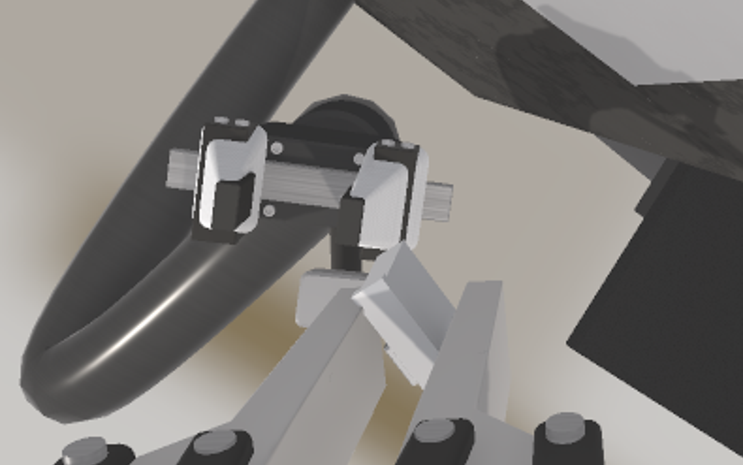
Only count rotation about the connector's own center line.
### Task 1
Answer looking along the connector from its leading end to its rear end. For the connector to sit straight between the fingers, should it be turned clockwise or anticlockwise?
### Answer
Anticlockwise
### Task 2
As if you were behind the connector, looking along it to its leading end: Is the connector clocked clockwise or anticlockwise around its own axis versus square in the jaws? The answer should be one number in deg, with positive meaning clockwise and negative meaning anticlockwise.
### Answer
-29.3
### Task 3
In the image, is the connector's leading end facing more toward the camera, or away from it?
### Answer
Away
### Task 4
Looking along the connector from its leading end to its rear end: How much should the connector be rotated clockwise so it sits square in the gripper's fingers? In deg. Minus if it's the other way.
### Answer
-29.3
